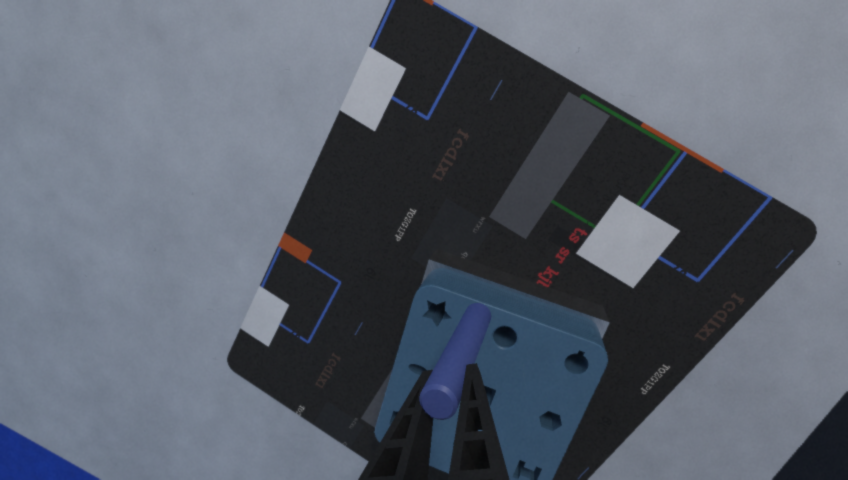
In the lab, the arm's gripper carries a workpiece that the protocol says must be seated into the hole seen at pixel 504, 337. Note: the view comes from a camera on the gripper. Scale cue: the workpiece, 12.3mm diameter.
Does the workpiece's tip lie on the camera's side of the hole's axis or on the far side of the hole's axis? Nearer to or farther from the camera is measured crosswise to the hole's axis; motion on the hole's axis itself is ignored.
camera's side
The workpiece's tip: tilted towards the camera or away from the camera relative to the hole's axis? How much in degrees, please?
away, 1°
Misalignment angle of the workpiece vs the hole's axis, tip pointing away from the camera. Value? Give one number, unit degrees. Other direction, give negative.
+1
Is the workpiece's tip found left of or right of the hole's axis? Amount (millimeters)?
left, 15 mm
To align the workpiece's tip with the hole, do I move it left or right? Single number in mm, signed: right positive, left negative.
+15
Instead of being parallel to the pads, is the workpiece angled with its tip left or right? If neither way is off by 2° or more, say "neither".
right
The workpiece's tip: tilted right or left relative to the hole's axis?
right
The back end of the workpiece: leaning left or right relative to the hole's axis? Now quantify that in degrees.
left, 4°
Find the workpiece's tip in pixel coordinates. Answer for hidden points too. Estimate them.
x=478, y=314
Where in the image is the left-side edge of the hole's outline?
x=493, y=335
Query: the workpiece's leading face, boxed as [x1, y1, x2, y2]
[468, 304, 489, 324]
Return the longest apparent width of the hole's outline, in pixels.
24 px
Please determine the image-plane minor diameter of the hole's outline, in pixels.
21 px
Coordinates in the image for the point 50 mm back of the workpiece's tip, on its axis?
x=454, y=366
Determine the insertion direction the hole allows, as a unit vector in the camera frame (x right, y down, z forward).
[0.23, -0.25, 0.94]
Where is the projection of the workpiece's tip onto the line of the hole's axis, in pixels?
x=500, y=378
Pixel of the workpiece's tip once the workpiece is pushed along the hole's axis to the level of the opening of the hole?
x=486, y=283
